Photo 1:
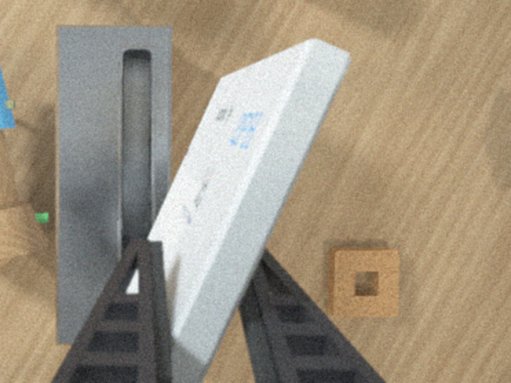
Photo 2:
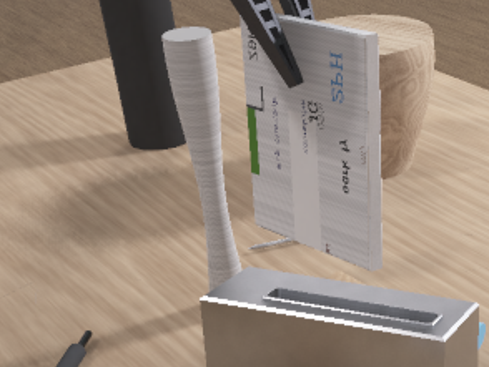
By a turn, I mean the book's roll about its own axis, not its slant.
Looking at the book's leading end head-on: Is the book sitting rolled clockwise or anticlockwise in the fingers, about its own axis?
Anticlockwise
